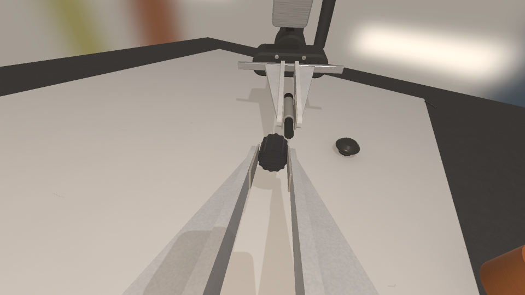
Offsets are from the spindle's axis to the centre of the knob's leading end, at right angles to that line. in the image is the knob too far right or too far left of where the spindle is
too far left
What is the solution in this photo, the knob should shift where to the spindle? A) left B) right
B
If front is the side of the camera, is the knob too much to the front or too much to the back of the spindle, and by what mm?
Too much to the back, 8.2 mm.
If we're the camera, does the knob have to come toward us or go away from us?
toward us
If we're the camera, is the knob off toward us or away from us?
away from us
